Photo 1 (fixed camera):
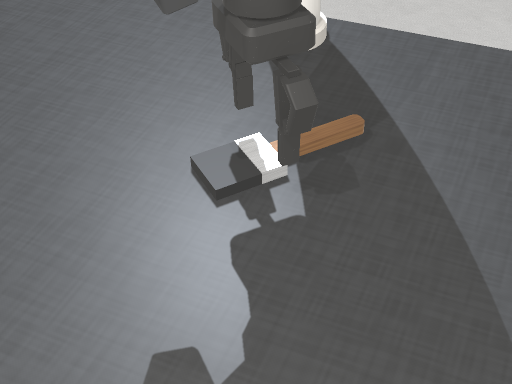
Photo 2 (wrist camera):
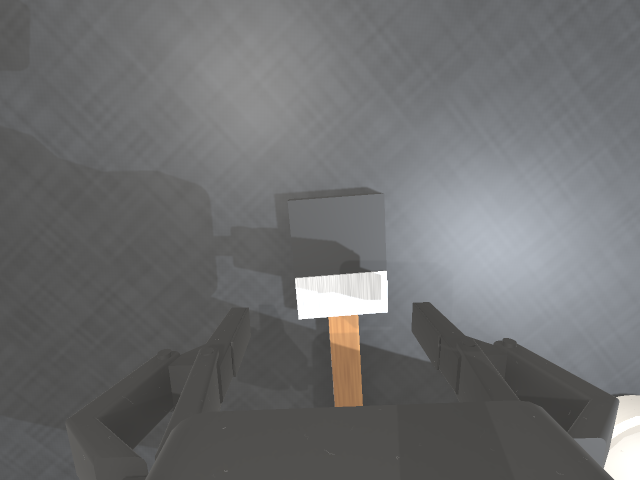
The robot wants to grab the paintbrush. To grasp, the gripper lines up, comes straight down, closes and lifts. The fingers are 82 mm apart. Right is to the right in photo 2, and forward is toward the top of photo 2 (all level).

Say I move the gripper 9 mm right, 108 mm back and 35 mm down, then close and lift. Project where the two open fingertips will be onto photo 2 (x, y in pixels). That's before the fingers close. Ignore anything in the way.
[280, 442] and [399, 438]

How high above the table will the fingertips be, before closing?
5 mm

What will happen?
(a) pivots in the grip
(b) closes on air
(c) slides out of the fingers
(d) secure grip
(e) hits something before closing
d
